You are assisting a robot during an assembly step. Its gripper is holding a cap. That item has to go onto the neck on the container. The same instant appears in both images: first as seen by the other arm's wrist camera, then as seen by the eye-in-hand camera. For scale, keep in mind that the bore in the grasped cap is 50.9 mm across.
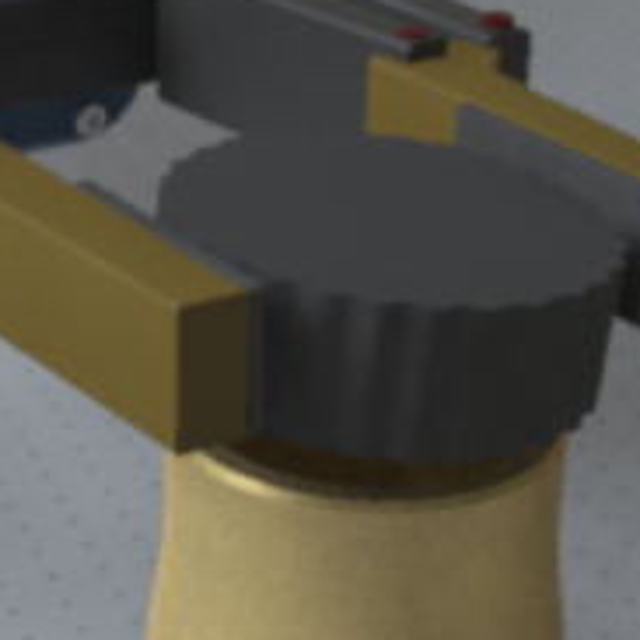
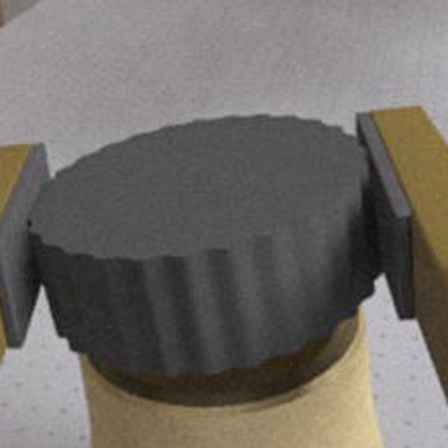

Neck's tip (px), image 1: x=367, y=411
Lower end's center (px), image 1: x=371, y=356
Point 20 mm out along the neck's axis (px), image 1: x=375, y=260
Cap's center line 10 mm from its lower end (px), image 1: x=382, y=280
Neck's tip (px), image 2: x=218, y=316
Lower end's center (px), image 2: x=213, y=277
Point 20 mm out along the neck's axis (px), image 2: x=205, y=212
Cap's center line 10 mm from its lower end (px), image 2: x=202, y=224
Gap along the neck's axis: 0.008 m
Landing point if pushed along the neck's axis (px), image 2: x=218, y=315
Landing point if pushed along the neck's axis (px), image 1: x=368, y=412
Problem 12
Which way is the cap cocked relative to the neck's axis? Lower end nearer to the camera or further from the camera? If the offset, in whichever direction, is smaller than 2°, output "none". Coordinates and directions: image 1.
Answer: none
